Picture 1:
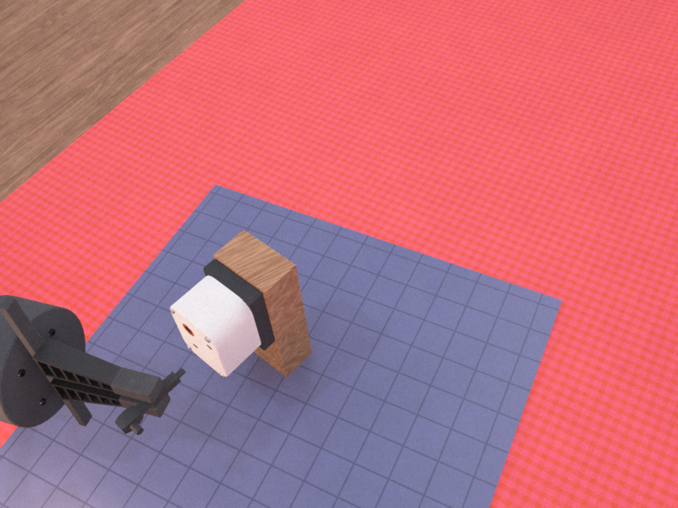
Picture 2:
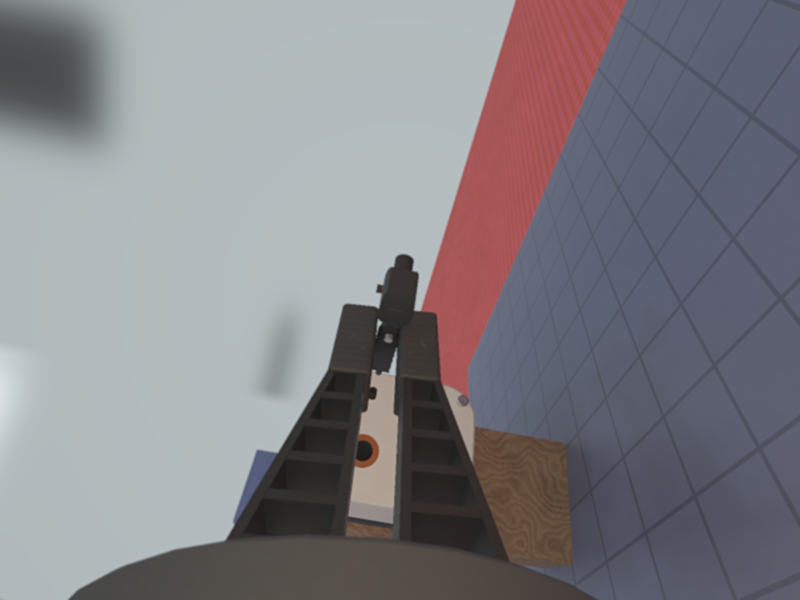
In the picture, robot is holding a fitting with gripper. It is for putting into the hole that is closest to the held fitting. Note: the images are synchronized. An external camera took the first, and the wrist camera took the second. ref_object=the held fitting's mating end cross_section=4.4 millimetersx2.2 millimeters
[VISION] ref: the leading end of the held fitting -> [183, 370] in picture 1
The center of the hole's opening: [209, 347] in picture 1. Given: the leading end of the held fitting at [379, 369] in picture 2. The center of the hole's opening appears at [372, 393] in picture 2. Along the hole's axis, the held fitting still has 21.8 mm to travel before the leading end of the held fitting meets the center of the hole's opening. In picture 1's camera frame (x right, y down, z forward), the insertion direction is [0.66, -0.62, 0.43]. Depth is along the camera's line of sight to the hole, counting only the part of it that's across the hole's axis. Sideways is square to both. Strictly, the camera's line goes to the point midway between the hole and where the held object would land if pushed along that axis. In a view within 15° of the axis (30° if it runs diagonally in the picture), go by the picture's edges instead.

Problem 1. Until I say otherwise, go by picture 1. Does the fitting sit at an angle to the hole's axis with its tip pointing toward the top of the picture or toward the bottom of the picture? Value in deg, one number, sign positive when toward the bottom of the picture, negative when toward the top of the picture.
0
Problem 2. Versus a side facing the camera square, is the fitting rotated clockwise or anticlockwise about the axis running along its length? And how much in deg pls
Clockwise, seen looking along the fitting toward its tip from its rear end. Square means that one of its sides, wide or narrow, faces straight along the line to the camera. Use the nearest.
Unclear from this view: somewhere between 9° clockwise and 58° anticlockwise. I'd look again from closer, or from another side.
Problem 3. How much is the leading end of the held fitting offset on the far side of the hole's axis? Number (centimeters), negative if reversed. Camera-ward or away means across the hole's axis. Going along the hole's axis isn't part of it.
0.02
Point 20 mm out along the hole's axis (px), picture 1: [186, 368]
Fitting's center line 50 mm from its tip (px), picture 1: [120, 427]
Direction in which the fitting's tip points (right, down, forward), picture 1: [0.66, -0.62, 0.43]
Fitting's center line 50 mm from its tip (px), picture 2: [402, 282]
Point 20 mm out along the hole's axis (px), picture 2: [378, 370]
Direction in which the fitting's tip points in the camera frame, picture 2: [-0.15, 0.53, 0.83]
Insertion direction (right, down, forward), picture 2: [-0.14, 0.54, 0.83]
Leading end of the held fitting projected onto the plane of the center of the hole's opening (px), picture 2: [372, 394]
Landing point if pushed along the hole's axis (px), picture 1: [209, 346]
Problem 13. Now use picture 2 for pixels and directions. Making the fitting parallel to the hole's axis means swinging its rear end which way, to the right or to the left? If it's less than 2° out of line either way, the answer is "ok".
ok
